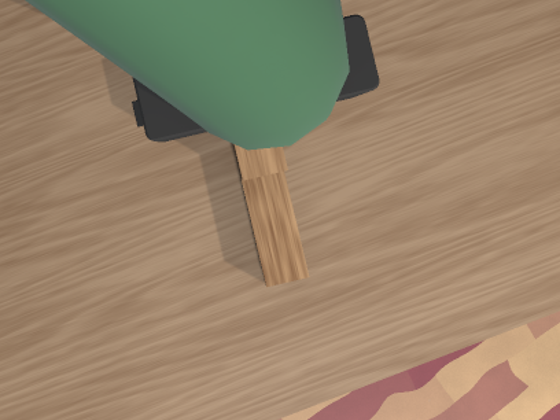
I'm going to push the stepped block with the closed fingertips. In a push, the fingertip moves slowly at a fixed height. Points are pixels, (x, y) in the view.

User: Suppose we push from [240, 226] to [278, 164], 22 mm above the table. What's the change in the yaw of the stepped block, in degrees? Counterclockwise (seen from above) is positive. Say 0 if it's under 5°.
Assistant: 0
